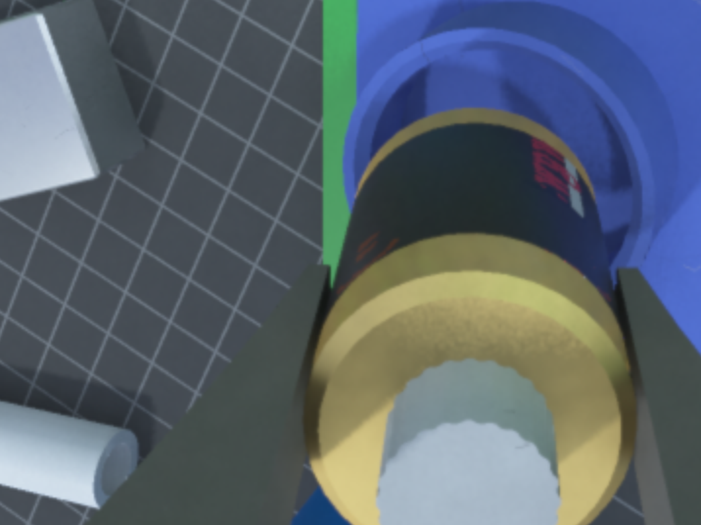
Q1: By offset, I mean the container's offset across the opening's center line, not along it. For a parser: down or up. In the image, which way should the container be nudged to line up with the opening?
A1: up
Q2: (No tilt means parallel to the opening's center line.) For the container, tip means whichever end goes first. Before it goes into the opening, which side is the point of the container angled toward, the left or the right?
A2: It's angled toward the left.
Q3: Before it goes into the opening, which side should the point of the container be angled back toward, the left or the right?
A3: It should be angled back toward the right.
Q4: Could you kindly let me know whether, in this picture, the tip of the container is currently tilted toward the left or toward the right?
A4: The tip is tilted toward the left.
